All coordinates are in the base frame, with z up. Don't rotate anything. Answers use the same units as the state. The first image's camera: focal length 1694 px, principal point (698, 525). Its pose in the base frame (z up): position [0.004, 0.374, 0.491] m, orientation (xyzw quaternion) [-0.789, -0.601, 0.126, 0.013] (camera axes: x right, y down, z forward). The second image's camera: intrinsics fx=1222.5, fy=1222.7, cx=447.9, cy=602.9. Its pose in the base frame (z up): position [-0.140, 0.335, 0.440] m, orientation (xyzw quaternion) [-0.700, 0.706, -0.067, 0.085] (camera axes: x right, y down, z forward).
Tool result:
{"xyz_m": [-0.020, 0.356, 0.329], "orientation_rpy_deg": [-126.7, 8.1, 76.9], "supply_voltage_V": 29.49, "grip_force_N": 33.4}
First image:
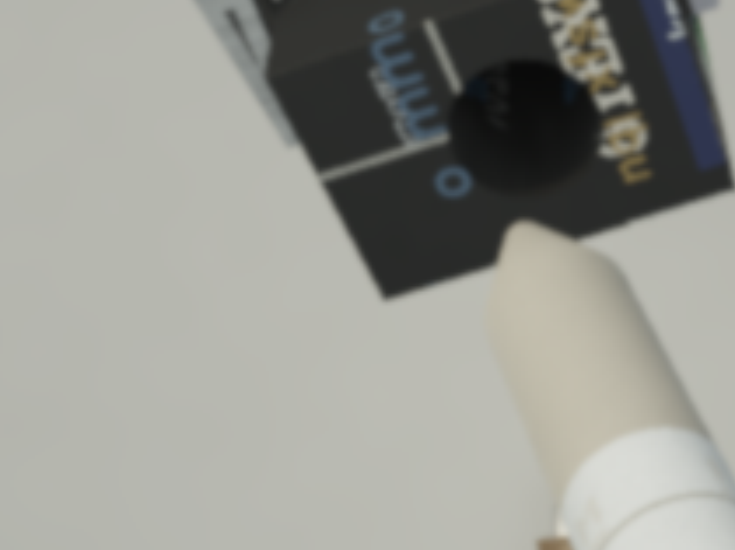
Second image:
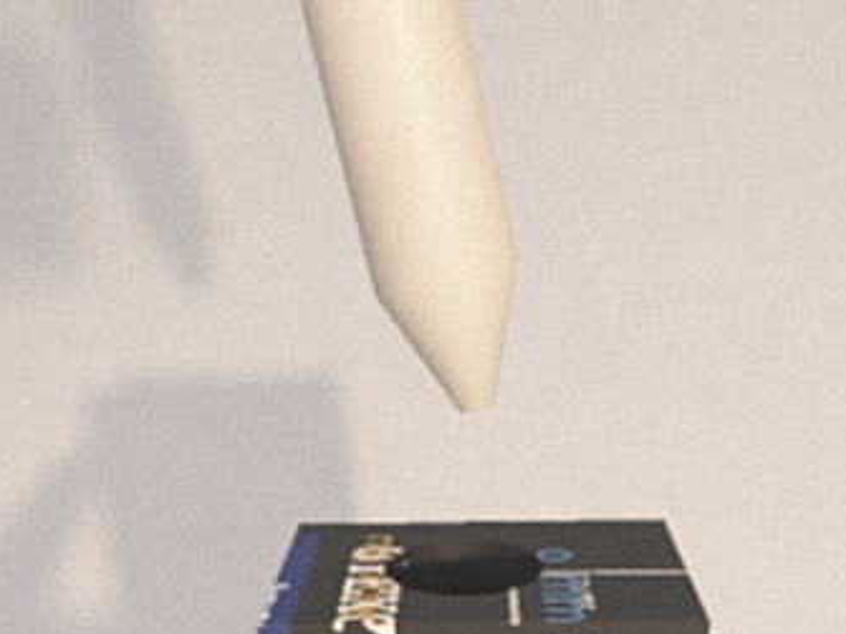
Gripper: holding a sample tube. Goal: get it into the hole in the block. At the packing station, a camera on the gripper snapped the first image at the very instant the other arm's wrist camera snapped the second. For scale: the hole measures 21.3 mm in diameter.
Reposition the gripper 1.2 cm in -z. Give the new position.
[-0.020, 0.356, 0.317]
